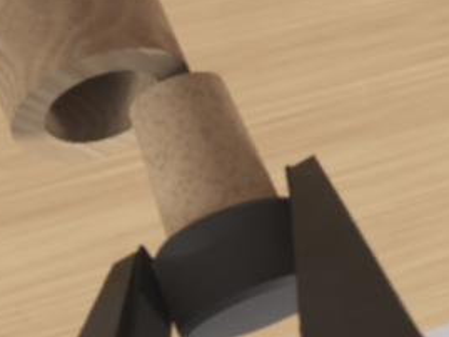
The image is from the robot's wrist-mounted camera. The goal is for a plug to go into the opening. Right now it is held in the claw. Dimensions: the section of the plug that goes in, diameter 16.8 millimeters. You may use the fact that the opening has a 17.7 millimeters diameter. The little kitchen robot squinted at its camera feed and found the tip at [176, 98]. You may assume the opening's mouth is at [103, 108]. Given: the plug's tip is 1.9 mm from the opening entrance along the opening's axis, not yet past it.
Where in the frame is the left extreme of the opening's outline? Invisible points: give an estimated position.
[46, 130]
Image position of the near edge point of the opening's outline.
[89, 77]
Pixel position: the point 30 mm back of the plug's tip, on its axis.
[248, 283]
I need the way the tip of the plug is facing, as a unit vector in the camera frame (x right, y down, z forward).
[-0.36, -0.90, 0.25]
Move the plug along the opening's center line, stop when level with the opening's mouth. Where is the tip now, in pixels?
[172, 87]
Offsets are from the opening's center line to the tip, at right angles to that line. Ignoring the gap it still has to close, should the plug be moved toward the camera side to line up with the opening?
Yes
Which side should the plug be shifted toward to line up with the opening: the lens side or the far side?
the lens side
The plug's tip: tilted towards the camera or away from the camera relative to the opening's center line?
Towards
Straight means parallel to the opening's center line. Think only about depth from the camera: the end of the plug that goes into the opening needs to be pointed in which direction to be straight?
Away from the camera
